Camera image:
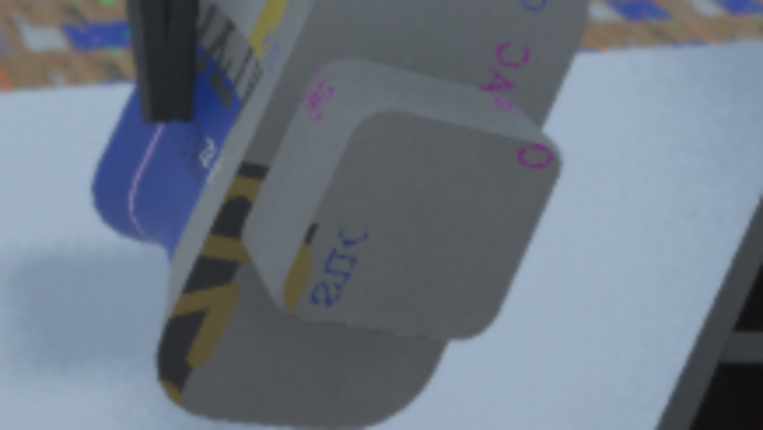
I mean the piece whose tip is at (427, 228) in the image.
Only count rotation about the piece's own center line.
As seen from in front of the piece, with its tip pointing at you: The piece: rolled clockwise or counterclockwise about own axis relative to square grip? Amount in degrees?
clockwise, 16.1°
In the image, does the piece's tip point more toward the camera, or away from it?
toward
